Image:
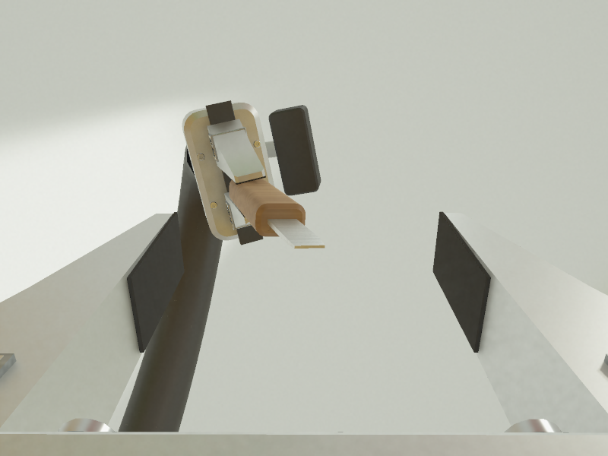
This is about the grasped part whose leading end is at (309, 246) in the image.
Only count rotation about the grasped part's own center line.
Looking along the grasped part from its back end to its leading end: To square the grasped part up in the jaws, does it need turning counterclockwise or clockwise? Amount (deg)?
clockwise, 15 degrees
